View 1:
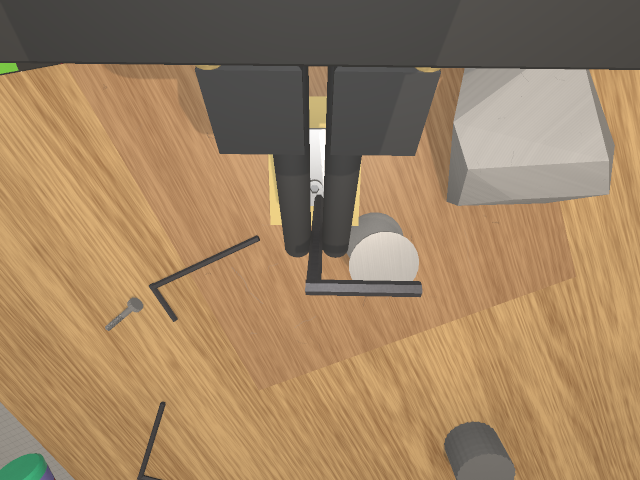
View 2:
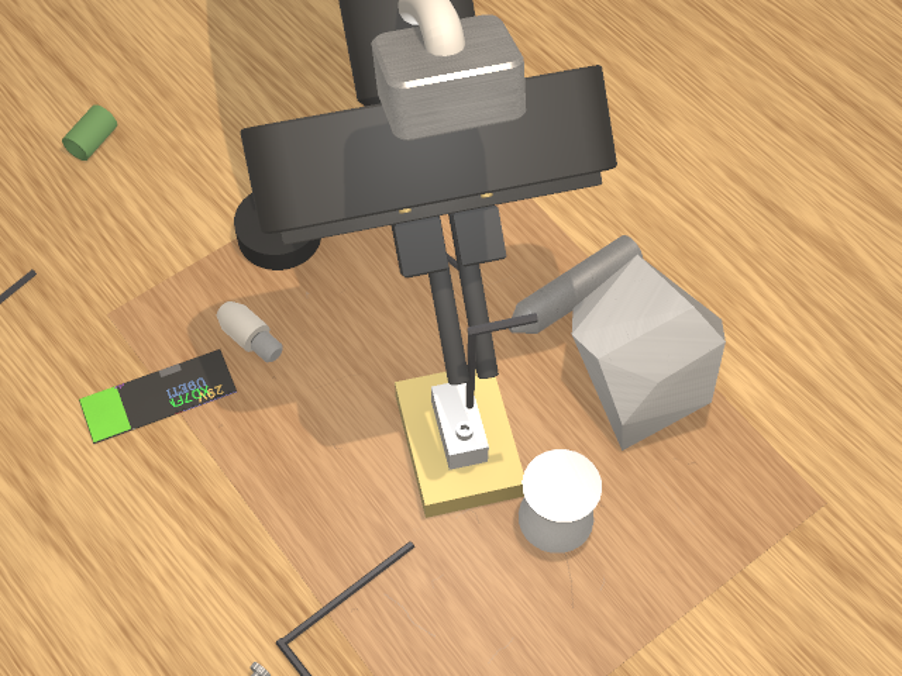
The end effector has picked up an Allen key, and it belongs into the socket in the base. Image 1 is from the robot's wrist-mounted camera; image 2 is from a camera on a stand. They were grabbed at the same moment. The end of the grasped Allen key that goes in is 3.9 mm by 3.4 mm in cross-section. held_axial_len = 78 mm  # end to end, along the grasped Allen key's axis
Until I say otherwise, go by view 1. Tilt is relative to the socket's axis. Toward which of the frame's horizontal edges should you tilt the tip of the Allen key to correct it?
Toward the bottom edge
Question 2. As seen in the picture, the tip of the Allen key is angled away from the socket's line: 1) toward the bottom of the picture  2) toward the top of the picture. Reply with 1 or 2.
2
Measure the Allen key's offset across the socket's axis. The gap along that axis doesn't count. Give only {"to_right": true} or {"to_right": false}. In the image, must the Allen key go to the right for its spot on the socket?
{"to_right": false}
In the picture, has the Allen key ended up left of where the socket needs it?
No
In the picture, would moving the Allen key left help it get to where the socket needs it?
Yes
